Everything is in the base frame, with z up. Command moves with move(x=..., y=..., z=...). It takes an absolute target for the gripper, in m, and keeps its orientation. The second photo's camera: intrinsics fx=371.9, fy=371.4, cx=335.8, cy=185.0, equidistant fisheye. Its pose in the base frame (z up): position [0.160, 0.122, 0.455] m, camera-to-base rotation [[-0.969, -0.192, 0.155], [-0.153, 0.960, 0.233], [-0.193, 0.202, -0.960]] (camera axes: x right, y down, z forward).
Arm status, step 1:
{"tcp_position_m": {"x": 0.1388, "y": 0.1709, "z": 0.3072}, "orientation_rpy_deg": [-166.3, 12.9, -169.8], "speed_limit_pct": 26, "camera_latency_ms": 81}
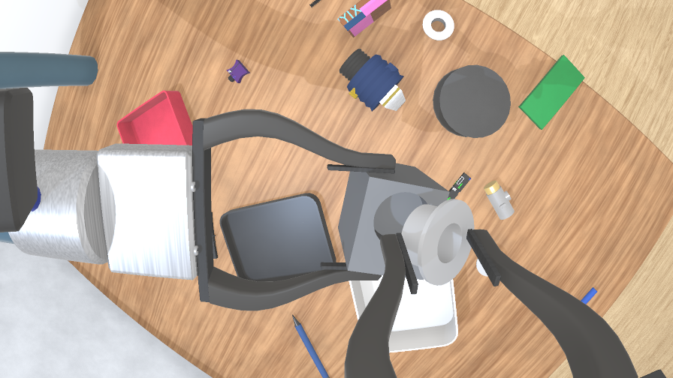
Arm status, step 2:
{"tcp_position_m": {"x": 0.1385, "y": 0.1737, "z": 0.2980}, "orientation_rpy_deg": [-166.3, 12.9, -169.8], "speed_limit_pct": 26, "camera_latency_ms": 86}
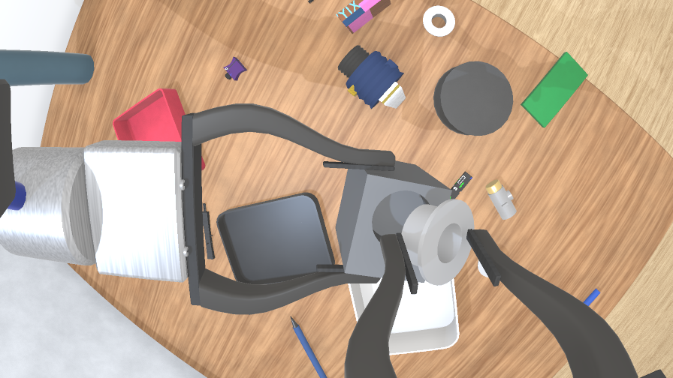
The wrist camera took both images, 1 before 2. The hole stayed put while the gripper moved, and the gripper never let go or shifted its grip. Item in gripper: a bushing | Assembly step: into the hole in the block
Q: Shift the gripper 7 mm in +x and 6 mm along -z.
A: move(x=0.1455, y=0.1737, z=0.2920)
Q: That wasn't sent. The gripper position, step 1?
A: {"x": 0.1388, "y": 0.1709, "z": 0.3072}
